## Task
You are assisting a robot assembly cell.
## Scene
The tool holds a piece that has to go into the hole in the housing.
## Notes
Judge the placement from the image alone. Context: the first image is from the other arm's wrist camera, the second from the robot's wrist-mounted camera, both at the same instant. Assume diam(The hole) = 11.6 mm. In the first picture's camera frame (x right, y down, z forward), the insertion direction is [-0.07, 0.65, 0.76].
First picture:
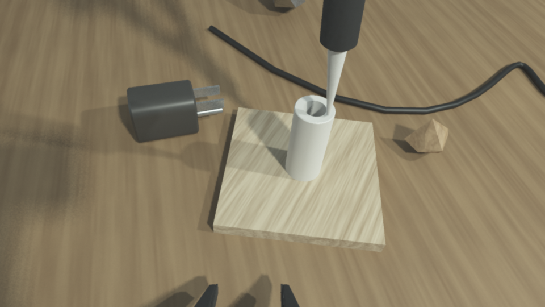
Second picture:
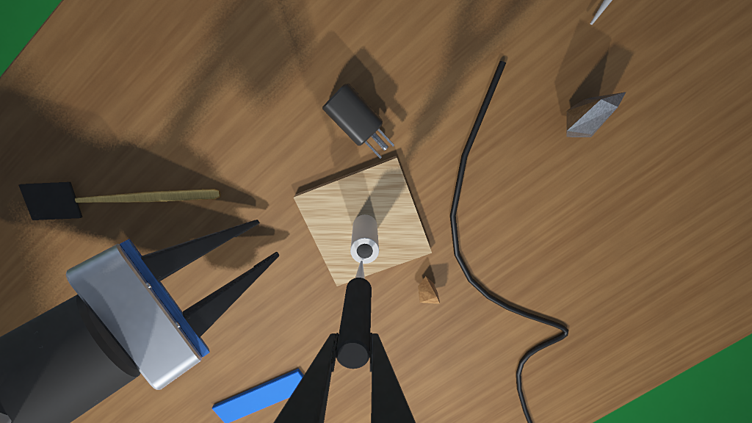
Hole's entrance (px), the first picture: (315, 108)
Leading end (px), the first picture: (328, 114)
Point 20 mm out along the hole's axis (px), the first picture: (321, 75)
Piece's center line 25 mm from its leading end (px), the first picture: (334, 71)
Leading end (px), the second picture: (361, 261)
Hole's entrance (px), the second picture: (364, 251)
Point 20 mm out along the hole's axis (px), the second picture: (364, 264)
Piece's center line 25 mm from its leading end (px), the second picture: (360, 277)
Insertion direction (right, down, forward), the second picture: [-0.03, -0.34, 0.94]
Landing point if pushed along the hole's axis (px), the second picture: (361, 260)
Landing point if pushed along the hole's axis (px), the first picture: (327, 116)
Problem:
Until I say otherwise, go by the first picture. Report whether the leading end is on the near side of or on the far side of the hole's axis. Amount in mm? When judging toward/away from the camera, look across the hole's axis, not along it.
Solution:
4 mm to the near side
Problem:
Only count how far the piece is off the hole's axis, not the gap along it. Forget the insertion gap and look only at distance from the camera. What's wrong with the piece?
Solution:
Too close to the camera.
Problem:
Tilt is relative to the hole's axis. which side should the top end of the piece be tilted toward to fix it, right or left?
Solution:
right
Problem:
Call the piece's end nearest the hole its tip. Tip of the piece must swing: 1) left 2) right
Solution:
1
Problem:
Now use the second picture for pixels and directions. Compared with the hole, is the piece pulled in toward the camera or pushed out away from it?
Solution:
Pushed out
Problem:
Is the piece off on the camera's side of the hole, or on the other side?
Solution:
the other side
